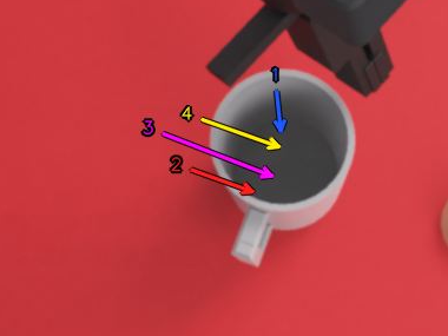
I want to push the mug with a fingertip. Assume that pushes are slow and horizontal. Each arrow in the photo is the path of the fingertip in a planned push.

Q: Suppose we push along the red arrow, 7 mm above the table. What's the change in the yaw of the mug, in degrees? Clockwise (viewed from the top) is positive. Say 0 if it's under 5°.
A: -13
